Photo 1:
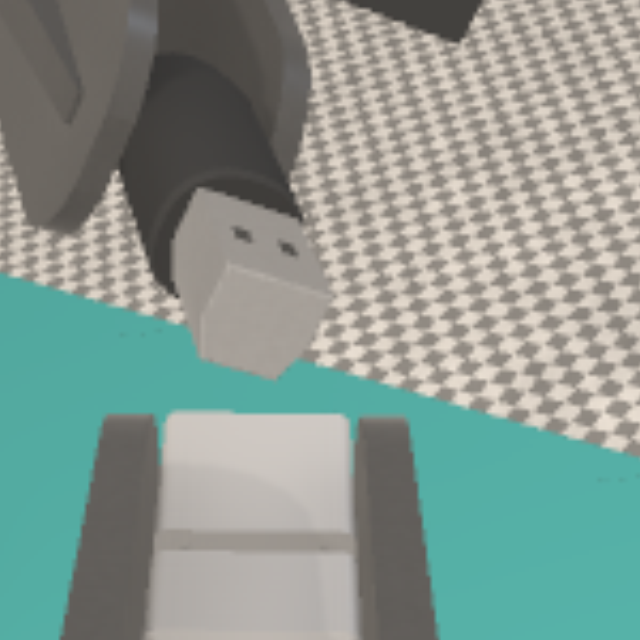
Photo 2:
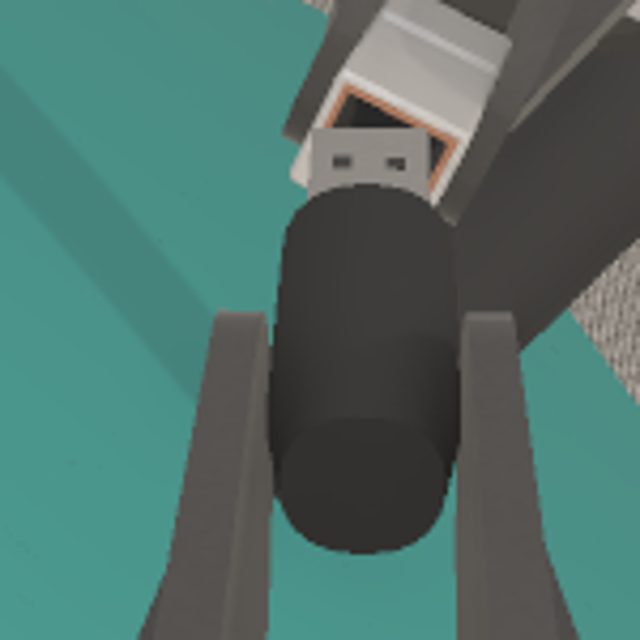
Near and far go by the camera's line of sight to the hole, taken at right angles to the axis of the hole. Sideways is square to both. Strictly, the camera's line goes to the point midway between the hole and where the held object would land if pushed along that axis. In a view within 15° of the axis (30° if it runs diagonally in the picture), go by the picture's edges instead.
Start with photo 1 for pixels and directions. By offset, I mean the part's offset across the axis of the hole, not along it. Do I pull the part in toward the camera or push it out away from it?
Push it out away from the camera, 5 mm.
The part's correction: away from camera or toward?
Away from the camera.
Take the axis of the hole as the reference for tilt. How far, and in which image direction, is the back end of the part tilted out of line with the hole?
11.9° to the left
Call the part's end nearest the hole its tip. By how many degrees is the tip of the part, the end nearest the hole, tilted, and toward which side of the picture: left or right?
11.9° to the right
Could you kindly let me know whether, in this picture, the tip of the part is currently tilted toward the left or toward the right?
The tip is tilted toward the right.
